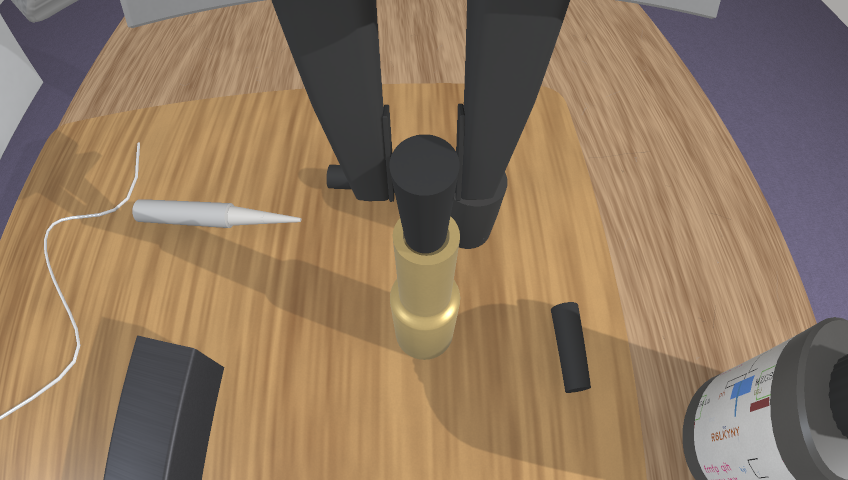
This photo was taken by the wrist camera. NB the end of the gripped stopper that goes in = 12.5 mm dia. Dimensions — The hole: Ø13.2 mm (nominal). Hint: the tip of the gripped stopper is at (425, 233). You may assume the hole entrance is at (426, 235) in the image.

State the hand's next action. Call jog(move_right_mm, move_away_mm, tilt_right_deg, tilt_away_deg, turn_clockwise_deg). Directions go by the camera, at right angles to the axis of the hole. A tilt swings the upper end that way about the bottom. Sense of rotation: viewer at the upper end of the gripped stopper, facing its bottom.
jog(0.2, 1.2, 1, 12, 0)
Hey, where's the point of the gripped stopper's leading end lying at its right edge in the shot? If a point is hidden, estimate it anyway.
(446, 233)
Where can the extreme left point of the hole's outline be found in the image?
(402, 234)
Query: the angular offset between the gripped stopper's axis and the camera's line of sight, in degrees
19°
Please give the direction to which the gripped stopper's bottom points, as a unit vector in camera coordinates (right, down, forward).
[0.02, 0.30, 0.95]
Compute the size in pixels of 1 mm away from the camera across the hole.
3.1
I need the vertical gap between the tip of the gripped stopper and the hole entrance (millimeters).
3.1 mm
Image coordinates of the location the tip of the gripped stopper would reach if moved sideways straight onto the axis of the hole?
(426, 229)
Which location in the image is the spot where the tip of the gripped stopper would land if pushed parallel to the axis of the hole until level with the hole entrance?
(425, 238)
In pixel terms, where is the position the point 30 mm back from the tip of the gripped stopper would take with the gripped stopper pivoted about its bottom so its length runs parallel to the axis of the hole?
(426, 161)
